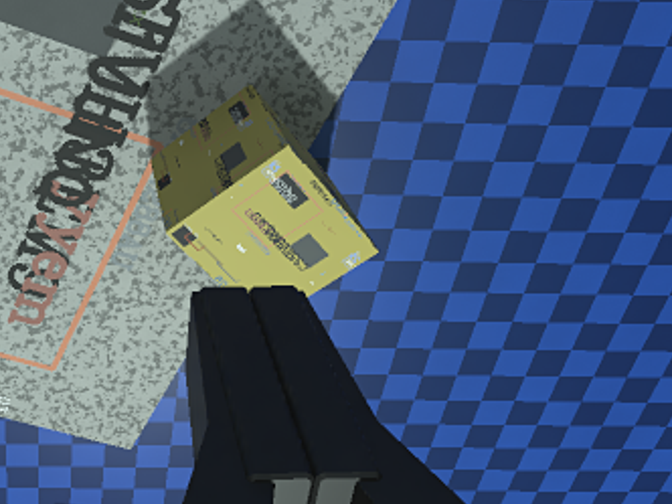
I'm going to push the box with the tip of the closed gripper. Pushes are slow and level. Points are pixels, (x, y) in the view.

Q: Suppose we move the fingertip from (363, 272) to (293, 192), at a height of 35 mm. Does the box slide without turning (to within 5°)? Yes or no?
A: No
